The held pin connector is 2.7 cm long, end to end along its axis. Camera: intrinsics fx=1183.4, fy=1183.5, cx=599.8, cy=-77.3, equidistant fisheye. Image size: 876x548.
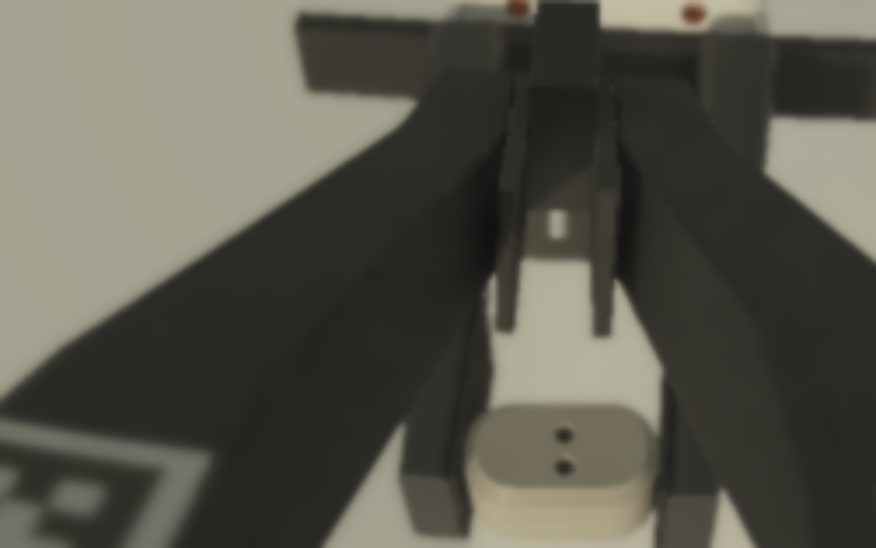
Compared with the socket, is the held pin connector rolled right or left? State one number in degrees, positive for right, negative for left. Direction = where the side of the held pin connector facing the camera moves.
-1.7
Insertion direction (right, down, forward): [0.00, 0.77, 0.64]
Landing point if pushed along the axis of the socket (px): (567, 422)
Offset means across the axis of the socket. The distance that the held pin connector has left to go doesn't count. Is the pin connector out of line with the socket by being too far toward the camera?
No
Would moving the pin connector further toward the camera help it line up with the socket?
Yes
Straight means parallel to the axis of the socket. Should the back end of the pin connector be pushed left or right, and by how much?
Left, 2.7°
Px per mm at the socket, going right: 7.2
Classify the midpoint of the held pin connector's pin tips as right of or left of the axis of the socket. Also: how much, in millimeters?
0.6 mm right
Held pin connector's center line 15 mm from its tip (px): (562, 122)
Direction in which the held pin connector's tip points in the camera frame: [-0.05, 0.76, 0.65]
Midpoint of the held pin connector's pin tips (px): (558, 210)
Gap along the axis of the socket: 51.2 mm
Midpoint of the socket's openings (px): (564, 449)
